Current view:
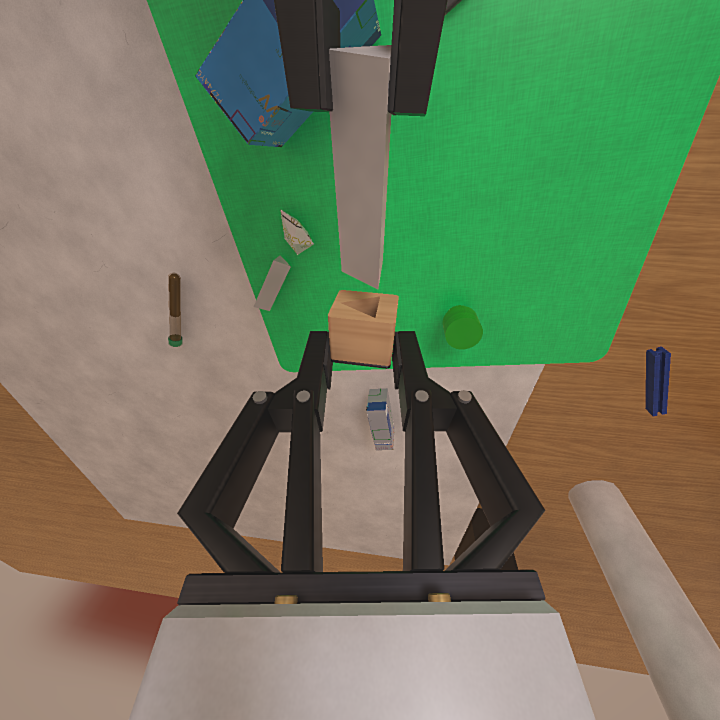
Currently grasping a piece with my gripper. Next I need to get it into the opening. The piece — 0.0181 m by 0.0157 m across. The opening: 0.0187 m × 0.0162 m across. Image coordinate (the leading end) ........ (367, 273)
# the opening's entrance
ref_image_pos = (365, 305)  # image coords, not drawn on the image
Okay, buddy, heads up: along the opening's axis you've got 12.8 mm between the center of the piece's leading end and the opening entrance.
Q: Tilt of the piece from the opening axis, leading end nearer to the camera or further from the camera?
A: Further
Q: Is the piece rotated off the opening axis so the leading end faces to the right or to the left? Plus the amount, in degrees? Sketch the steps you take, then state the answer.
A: Leading end at (367, 273)
50 mm back along its center line: (369, 113)
If it were straight, that would be at (373, 107)
The difference has a component of 4.0 px to the left
At about 3.65 px/mm, that's 4.0 / 3.65 = 1.1 mm
Its tail end leans asin(1.1 / 50) = 1° that way, so its leading end points to the right
Final answer: 1° right
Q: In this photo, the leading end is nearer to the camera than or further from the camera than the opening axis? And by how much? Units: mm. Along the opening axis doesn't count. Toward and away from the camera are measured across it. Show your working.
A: Leading end at (367, 273), opening at (365, 305)
Gap along the axis ≈ 12.8 mm
Pushed straight in, it lands at (366, 302)
Its miss has a component of 3.1 px further from the camera
Scale that way ≈ 1.16 px/mm
Offset = 3.1 / 1.16 = 2.7 mm
Final answer: 2.7 mm further
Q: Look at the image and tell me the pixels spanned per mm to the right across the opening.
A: 2.4
